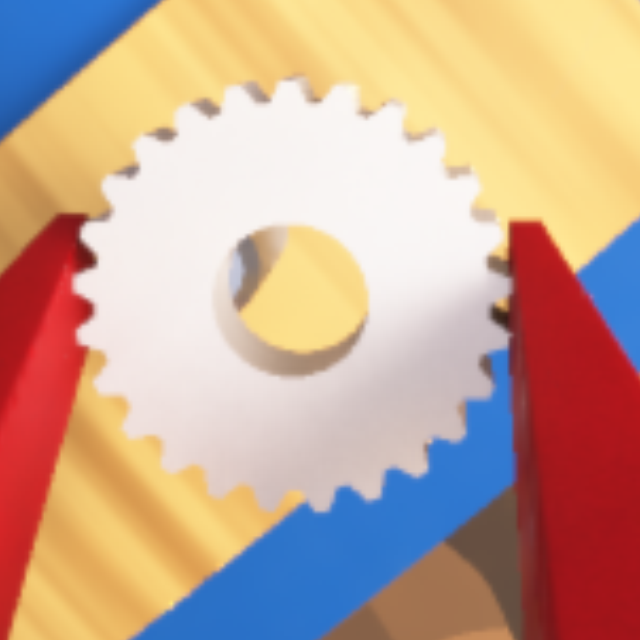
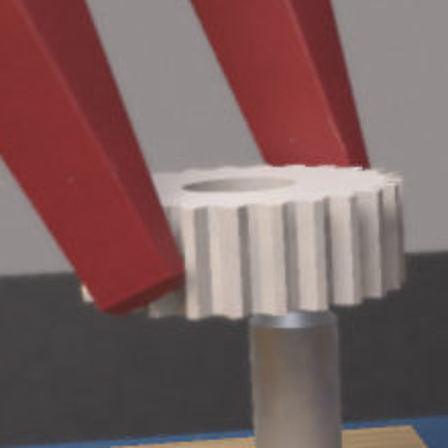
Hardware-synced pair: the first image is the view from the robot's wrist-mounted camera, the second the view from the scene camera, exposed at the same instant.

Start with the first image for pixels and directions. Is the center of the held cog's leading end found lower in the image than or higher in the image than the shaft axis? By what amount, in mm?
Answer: lower, 0.1 mm
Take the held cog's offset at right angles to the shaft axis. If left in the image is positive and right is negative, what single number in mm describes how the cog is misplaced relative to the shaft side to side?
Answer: -10.1 mm
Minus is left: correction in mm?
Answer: -10.1 mm
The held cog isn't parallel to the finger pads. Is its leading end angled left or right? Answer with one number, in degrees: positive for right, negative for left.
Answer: 0
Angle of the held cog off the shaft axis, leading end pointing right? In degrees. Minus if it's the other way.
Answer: 0
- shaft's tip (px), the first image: (202, 270)
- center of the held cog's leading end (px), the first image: (301, 280)
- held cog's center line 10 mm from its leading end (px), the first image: (292, 296)
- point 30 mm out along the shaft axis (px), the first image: (151, 323)
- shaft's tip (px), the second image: (292, 306)
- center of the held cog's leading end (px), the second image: (244, 285)
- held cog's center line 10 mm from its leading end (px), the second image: (240, 202)
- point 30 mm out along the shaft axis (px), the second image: (281, 67)
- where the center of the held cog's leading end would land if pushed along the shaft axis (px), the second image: (245, 322)
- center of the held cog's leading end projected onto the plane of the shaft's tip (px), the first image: (305, 273)
